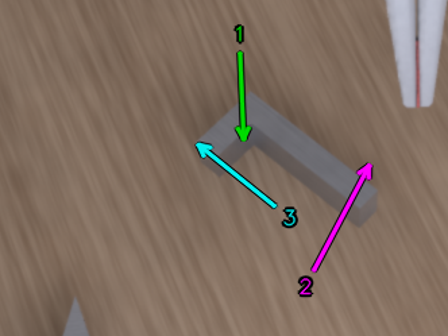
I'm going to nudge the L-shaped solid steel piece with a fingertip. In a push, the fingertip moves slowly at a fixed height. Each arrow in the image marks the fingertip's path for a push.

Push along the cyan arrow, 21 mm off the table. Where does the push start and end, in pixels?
From [274, 206] to [198, 144]

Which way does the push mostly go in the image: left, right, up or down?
left

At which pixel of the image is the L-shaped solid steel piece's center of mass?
[286, 155]

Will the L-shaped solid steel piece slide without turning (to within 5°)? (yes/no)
no
